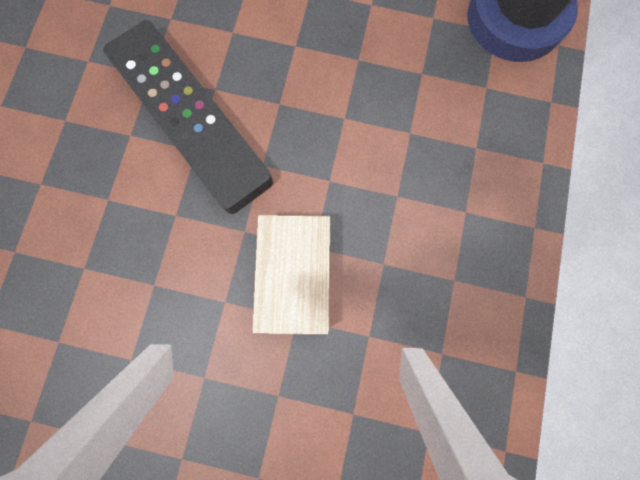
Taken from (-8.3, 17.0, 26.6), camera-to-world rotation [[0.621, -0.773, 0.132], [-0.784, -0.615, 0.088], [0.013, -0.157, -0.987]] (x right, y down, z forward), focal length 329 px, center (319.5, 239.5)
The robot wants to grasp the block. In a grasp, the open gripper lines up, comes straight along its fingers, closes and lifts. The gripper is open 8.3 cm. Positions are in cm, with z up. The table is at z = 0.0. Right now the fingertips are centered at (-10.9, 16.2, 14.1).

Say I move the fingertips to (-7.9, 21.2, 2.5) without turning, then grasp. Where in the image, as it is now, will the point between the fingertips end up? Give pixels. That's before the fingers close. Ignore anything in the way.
(273, 252)

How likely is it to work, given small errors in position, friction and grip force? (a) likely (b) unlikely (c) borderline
c
